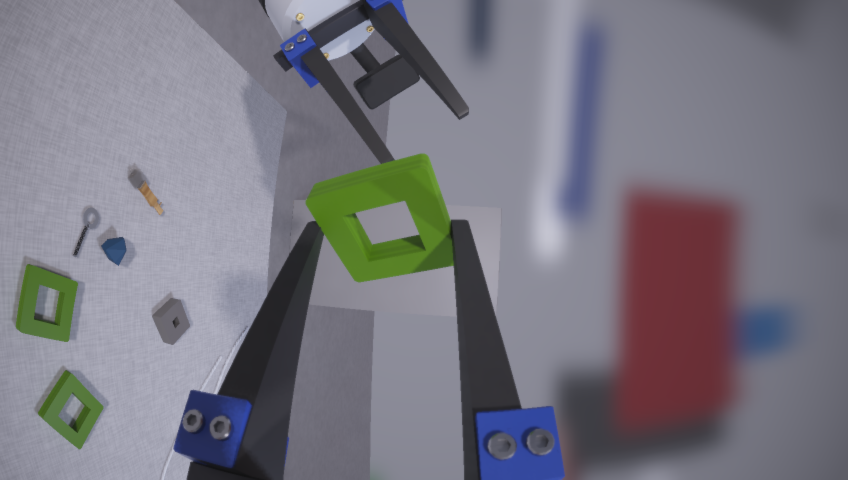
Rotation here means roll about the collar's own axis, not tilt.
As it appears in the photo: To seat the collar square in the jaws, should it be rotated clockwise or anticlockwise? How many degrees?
clockwise, 17°

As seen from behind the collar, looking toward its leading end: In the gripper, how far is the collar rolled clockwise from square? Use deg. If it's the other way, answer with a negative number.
-17

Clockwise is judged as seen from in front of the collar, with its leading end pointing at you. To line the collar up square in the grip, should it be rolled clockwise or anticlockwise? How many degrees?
anticlockwise, 17°

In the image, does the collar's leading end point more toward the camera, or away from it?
away
